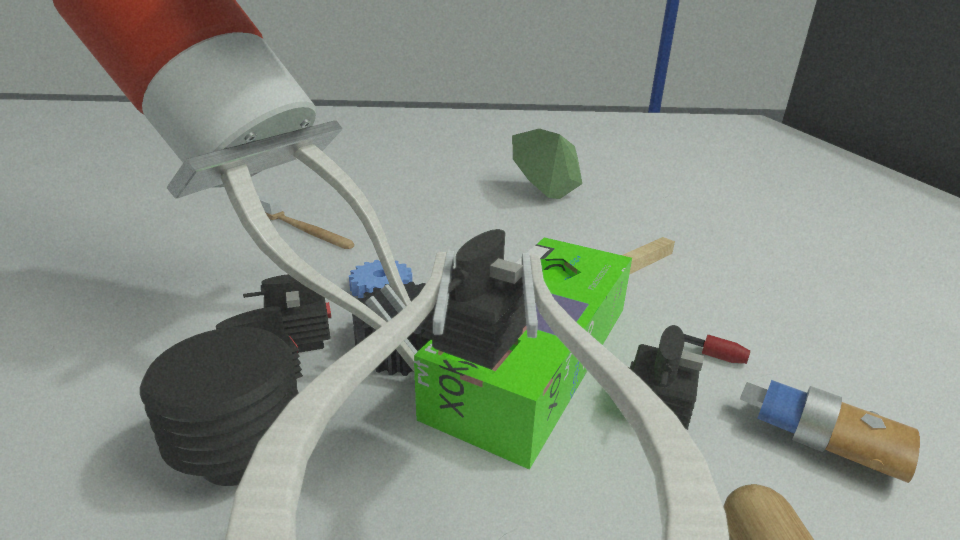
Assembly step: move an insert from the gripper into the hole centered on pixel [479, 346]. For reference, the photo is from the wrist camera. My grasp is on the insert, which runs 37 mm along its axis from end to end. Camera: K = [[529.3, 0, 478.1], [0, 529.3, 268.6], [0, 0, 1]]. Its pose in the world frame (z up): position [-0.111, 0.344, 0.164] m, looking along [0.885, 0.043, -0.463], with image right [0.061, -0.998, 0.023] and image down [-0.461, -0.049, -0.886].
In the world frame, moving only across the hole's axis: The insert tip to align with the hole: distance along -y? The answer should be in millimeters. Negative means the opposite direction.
-0.7
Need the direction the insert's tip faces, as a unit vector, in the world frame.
[0.00, 0.00, -1.00]
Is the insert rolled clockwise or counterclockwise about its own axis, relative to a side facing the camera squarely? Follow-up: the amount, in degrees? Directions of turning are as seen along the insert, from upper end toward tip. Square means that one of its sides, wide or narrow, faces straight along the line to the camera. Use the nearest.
clockwise, 28°
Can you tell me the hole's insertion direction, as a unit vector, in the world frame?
[0.00, 0.00, -1.00]
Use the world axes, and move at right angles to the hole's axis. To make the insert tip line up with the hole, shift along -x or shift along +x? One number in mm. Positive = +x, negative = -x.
+29.2
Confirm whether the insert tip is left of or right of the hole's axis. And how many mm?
left, 0.5 mm
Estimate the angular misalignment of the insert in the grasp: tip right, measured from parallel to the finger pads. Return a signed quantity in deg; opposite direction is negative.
-1
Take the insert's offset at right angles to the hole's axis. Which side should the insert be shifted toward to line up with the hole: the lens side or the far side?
the far side
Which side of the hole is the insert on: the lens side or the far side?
the lens side
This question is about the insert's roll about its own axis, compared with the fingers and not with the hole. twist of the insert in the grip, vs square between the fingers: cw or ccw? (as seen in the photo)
cw
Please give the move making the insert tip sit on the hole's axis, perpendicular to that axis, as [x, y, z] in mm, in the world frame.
[29.2, 0.7, 0.0]
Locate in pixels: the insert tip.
(478, 342)
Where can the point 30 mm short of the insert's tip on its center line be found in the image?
(481, 264)
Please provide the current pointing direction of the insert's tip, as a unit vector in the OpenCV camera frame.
[-0.03, 0.88, 0.47]
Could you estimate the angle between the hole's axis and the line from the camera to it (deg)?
54°
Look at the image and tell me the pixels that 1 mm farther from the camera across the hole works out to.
1.4
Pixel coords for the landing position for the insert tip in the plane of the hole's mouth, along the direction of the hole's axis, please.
(476, 394)
